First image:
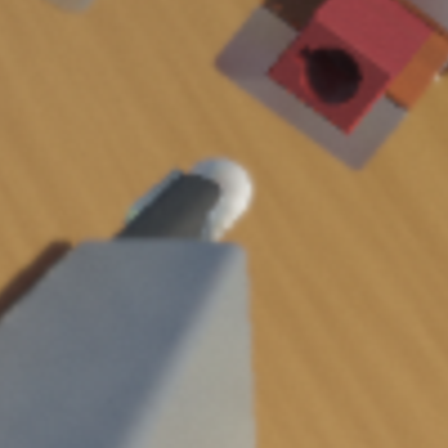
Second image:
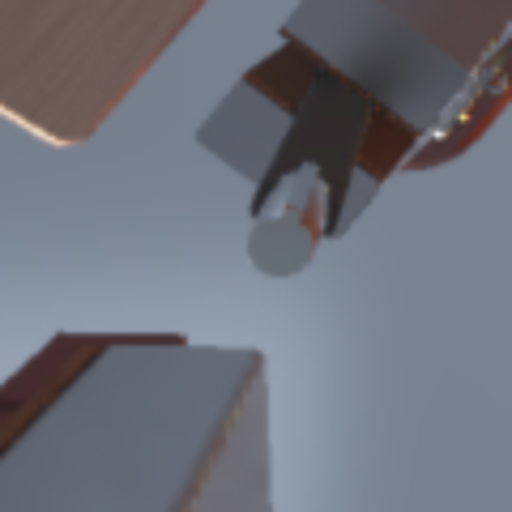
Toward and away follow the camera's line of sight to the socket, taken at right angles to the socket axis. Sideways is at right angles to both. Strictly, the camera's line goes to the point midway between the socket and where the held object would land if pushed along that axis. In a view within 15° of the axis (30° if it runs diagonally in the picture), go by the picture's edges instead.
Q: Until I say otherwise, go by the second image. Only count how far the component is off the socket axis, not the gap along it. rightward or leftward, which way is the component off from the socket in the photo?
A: rightward
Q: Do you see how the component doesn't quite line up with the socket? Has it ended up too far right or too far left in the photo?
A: It's ended up too far right.
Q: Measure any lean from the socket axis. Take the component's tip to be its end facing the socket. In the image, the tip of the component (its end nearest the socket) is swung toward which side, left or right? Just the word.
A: right
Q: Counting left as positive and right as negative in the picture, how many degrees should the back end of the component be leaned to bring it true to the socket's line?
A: -7°
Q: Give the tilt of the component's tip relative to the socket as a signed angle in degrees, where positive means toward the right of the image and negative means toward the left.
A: +7°
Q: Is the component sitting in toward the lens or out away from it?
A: in
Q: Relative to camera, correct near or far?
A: Far
